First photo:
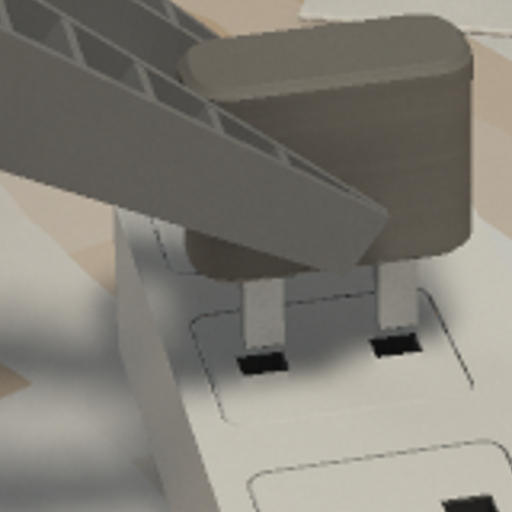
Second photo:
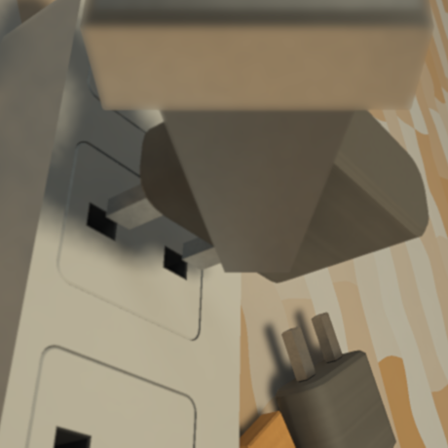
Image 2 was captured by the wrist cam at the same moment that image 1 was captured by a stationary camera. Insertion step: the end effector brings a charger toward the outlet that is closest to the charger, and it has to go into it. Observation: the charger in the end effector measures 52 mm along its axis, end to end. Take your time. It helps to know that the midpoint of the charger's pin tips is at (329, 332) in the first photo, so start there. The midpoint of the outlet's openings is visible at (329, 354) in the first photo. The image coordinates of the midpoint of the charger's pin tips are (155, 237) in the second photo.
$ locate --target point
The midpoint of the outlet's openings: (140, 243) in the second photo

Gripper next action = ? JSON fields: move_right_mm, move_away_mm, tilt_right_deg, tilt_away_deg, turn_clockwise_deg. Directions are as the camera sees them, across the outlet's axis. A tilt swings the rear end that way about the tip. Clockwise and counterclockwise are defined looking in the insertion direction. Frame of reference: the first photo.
{"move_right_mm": 0.0, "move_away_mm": 0.0, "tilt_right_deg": 0, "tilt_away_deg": 0, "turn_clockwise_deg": 0}

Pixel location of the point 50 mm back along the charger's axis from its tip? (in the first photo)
(325, 58)

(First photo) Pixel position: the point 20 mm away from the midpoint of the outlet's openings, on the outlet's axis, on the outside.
(328, 248)

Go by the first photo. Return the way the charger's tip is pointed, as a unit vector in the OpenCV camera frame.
[0.02, 0.90, 0.43]

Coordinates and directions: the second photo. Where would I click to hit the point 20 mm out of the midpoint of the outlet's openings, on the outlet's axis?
(213, 213)

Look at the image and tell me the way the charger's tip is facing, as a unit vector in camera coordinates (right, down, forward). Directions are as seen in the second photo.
[-0.80, 0.32, 0.51]

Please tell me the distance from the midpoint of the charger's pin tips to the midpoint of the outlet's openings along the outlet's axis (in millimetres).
4.3 mm

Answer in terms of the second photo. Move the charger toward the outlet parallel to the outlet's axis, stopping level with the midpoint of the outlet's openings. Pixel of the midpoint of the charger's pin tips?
(140, 243)

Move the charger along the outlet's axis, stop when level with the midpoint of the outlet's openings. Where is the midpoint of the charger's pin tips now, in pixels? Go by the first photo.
(329, 354)

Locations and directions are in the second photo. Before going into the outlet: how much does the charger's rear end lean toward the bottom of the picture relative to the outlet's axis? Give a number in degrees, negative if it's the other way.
0
